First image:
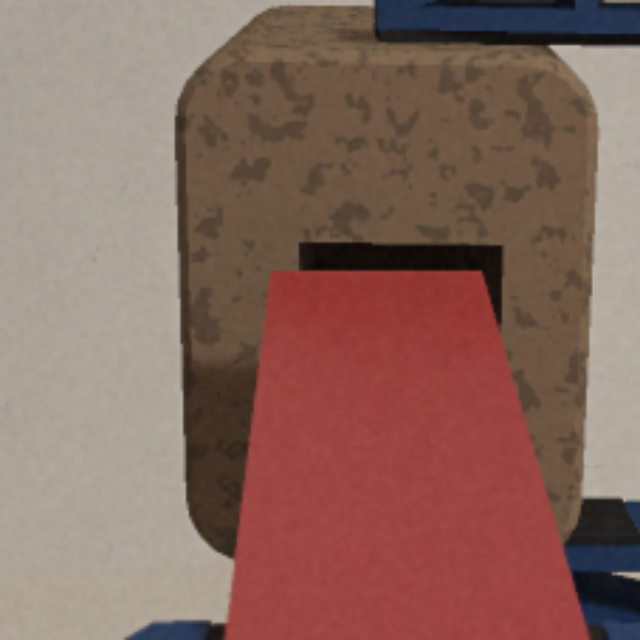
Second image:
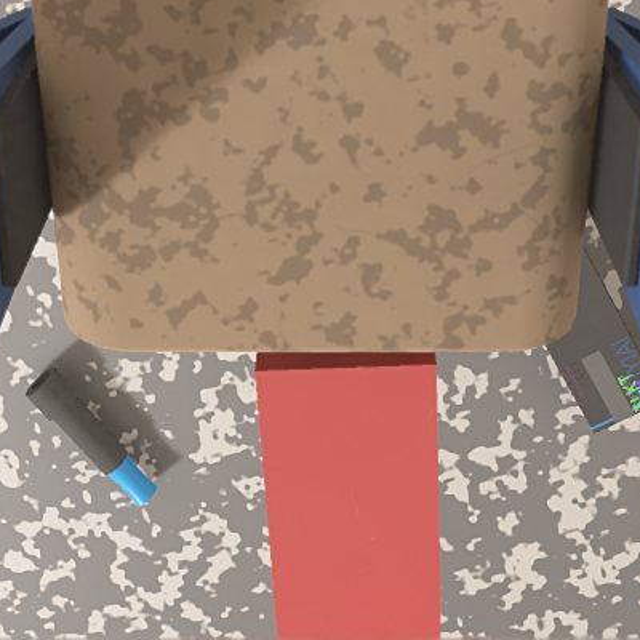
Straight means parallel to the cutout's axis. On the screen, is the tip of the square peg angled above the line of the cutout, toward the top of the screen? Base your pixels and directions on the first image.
Yes
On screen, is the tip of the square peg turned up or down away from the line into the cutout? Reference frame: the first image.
up
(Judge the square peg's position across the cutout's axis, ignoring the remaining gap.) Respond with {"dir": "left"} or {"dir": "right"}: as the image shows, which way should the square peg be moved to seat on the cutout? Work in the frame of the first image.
{"dir": "right"}
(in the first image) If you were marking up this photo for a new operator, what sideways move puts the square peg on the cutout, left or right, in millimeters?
Right, 2 mm
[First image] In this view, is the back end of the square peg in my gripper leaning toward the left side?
No
